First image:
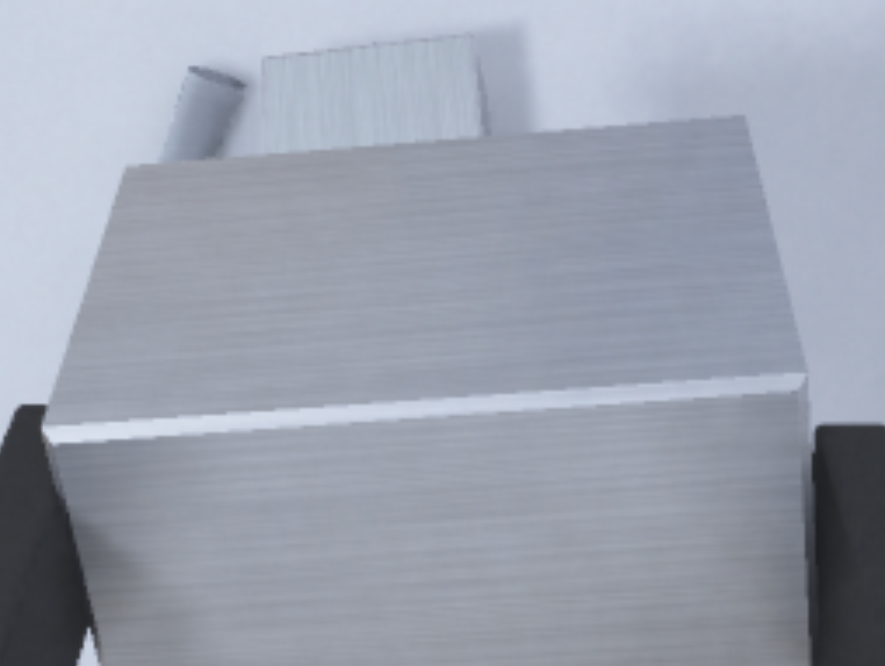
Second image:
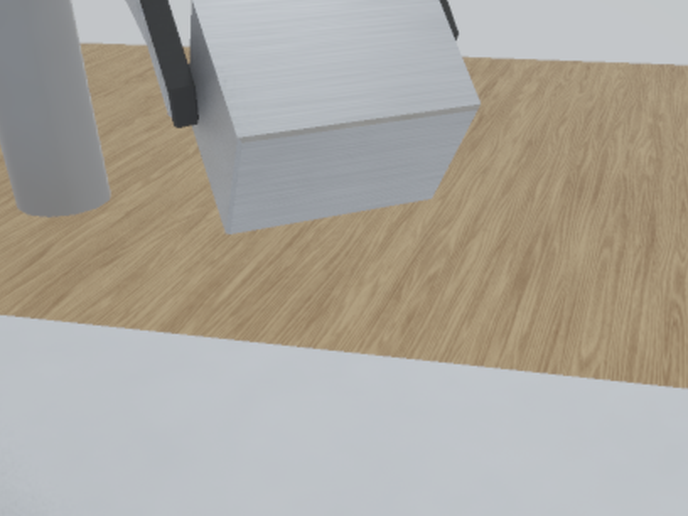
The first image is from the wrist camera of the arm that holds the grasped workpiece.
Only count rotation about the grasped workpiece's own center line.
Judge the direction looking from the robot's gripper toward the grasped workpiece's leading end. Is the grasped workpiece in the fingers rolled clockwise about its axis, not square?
no
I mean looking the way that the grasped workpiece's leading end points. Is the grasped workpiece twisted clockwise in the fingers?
no
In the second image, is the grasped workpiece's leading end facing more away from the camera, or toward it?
toward
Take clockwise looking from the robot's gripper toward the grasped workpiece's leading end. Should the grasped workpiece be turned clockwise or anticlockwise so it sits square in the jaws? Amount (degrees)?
7 degrees clockwise
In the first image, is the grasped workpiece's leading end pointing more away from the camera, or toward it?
away
